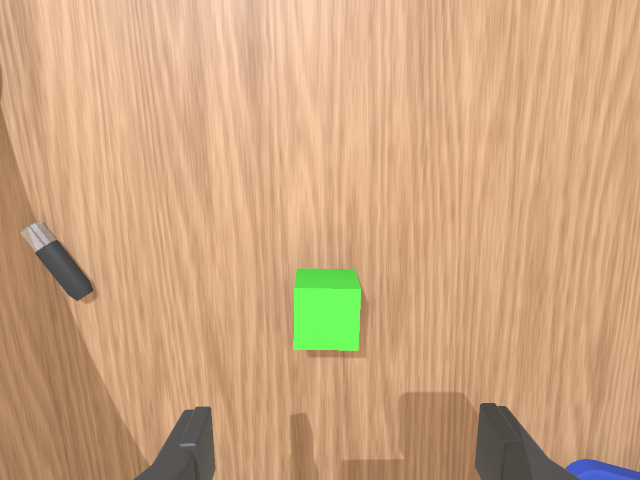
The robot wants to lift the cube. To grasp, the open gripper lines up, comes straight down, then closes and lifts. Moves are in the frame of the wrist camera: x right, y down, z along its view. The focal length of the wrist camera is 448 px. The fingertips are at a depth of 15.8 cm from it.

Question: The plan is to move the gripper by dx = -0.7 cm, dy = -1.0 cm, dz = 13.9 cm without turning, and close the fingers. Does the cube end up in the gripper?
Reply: Yes.

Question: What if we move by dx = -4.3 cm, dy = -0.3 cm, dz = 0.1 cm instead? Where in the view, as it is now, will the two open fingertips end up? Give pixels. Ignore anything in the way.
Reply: (94, 427) and (355, 424)

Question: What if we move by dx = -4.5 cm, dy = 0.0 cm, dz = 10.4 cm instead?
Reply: (178, 359) and (337, 358)

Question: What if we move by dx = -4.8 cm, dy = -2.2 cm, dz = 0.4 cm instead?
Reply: (84, 371) and (341, 368)

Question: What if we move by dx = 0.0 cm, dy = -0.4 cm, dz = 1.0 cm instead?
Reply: (219, 417) and (467, 414)

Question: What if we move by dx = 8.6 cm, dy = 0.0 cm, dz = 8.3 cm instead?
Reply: (410, 370) and (582, 368)

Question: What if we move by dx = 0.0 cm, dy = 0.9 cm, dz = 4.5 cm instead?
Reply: (237, 414) and (442, 412)
